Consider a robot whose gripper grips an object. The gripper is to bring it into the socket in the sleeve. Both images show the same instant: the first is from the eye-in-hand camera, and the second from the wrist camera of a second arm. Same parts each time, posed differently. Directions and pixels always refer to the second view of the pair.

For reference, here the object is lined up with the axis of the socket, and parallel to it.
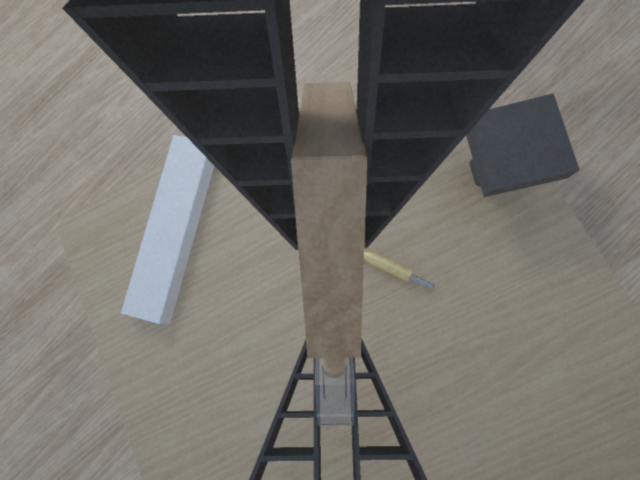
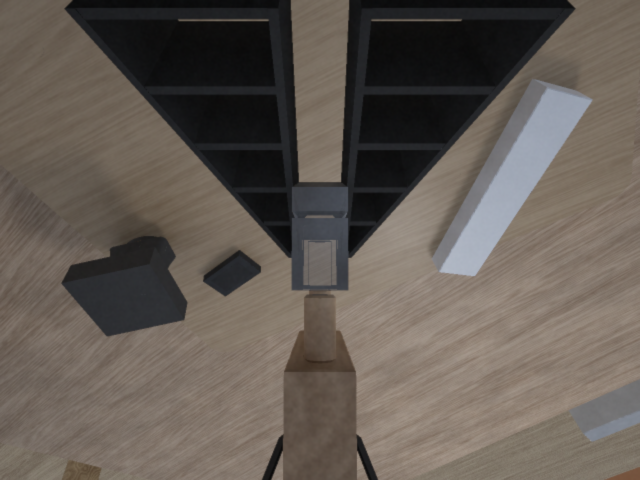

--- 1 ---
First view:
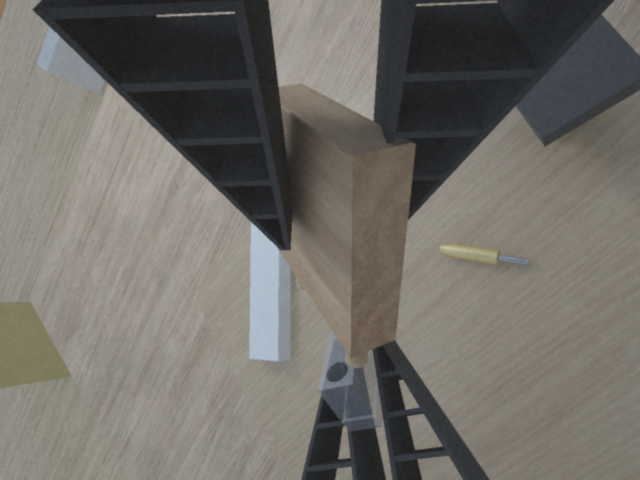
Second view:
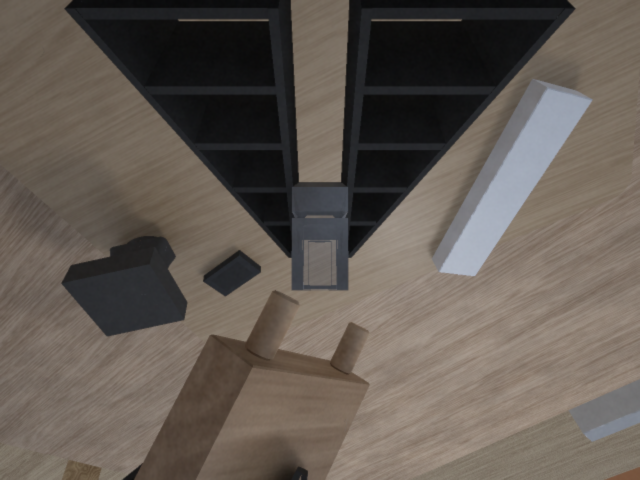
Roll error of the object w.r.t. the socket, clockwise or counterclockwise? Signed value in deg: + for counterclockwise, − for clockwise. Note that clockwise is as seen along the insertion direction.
+34
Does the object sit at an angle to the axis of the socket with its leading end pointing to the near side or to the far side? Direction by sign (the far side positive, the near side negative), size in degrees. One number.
+2
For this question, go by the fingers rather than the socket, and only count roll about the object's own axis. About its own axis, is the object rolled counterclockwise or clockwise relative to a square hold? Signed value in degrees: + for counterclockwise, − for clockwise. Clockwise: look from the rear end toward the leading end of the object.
+26
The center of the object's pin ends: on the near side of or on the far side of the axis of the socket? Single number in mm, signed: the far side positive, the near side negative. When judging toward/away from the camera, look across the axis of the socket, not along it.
-1.9
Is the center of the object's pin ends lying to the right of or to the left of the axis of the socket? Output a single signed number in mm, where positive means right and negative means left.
+2.5
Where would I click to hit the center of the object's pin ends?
[329, 313]
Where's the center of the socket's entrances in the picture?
[320, 287]
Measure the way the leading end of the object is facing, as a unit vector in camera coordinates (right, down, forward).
[0.45, -0.89, 0.11]

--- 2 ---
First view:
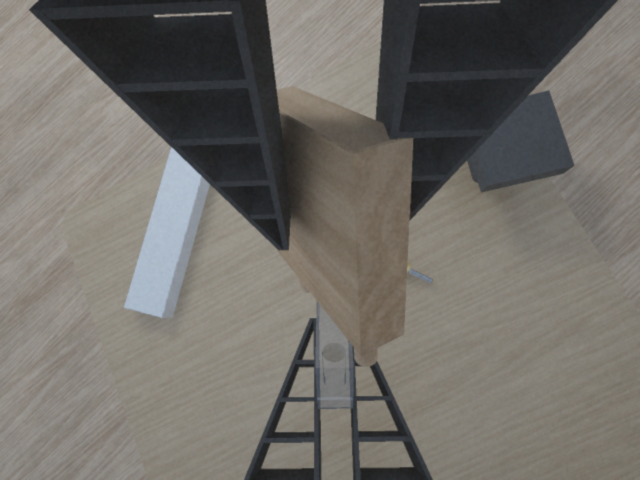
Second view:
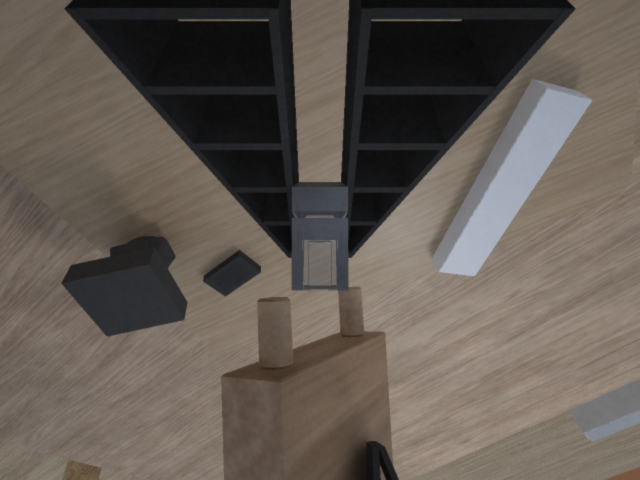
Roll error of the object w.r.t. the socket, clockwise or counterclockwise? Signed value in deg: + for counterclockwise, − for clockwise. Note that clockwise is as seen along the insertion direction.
+28
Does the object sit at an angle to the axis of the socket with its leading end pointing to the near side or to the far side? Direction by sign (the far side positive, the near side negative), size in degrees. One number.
-1
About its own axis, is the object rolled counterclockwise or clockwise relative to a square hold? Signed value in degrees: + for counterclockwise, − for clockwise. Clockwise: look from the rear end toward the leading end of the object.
+28
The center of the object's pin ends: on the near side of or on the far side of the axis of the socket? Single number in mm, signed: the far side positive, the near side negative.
-6.4
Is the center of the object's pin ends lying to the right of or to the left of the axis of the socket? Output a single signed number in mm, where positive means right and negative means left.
-0.5
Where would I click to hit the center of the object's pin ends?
[318, 291]
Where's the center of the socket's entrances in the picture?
[320, 287]
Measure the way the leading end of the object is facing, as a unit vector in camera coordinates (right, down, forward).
[-0.05, -1.00, 0.08]
